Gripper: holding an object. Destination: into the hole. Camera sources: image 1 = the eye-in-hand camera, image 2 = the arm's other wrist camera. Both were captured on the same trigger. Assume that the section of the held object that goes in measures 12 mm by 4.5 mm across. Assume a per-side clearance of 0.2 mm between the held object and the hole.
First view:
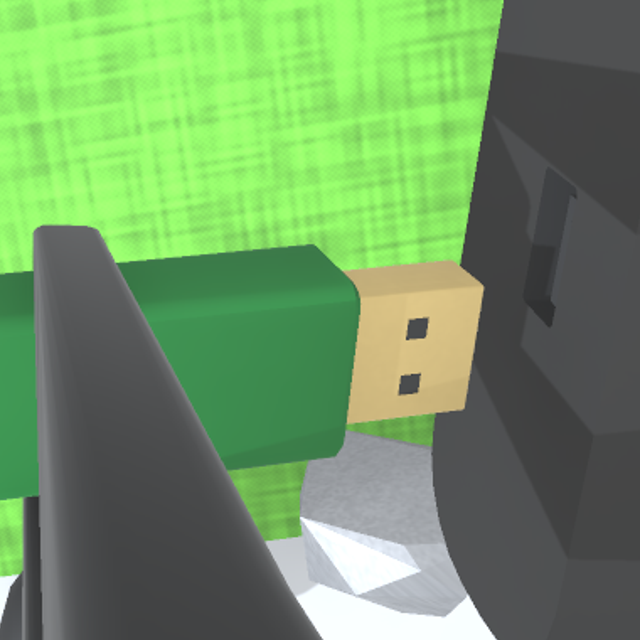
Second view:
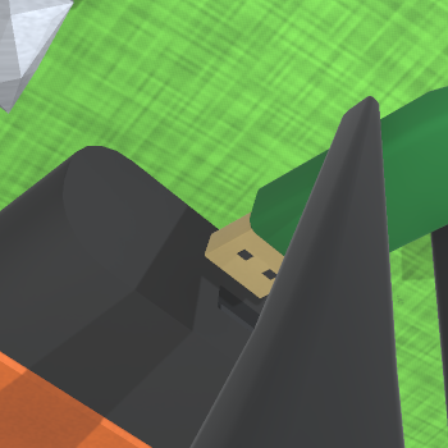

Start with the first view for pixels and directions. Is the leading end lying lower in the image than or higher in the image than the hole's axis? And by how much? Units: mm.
lower, 7.3 mm
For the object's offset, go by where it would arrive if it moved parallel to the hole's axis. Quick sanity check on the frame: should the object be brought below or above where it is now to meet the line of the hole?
Above
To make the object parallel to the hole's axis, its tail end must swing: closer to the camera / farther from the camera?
farther
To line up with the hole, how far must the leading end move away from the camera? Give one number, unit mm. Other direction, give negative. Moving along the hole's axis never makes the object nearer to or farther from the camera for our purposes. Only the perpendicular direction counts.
-4.5
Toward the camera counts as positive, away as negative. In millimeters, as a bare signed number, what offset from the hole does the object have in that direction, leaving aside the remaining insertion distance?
-4.5
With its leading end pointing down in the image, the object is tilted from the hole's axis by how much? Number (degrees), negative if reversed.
-7
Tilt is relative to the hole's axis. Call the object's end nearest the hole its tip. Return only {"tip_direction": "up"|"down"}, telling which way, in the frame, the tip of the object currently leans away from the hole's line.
{"tip_direction": "up"}
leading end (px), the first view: (459, 334)
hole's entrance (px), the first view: (549, 246)
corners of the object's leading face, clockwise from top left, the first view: (452, 258), (486, 285), (466, 410), (434, 379)
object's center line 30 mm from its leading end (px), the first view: (119, 372)
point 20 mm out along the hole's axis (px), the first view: (303, 239)
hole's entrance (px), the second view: (246, 316)
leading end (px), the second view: (235, 266)
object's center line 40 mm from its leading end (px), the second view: (436, 160)
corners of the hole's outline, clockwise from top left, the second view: (219, 284), (273, 325), (272, 348), (217, 307)
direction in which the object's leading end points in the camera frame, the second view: [-0.75, 0.44, 0.49]
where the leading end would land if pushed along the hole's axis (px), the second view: (207, 285)
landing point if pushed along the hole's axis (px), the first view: (529, 336)
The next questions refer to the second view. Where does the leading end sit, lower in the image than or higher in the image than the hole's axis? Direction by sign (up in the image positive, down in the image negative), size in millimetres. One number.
7.3
